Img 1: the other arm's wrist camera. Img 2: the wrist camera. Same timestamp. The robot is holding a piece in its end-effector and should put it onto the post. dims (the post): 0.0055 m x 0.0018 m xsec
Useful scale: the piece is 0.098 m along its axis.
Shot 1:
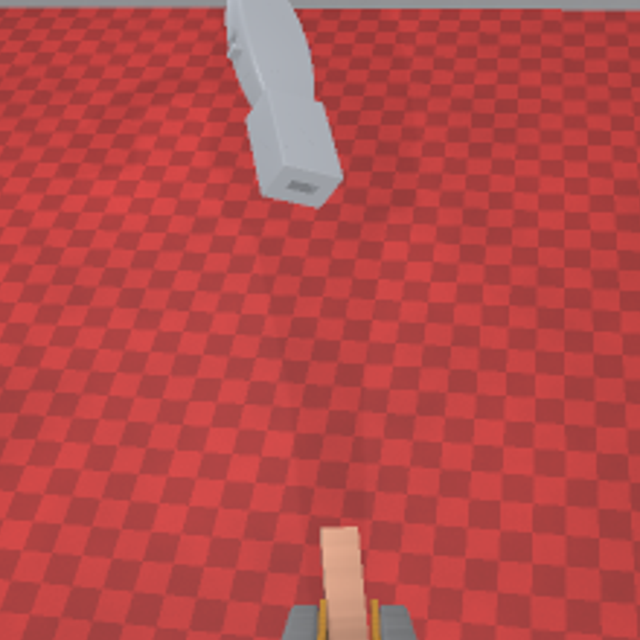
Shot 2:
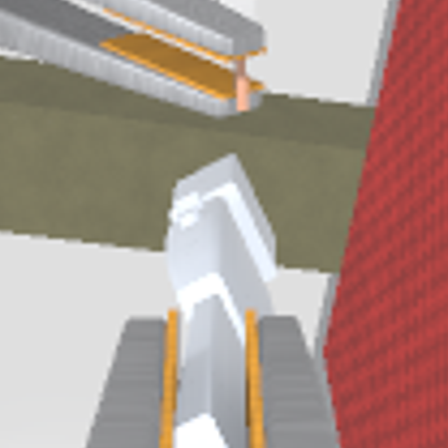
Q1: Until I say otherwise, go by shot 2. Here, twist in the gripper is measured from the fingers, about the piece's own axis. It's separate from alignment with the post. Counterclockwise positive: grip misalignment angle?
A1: +26°
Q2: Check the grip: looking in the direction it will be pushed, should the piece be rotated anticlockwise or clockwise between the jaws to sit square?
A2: It should be rotated clockwise between the jaws.
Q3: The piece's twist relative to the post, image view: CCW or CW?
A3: CCW
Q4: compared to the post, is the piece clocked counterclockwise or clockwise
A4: counterclockwise
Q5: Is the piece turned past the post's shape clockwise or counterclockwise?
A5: counterclockwise
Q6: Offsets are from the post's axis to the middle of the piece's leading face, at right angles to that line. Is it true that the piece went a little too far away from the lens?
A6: No
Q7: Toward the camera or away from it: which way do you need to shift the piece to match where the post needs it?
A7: Away
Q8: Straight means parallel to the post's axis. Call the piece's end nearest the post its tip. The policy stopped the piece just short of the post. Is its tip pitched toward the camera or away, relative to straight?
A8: Its tip is pitched away from the camera.
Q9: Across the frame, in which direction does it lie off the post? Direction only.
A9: left
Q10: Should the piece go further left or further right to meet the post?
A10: right
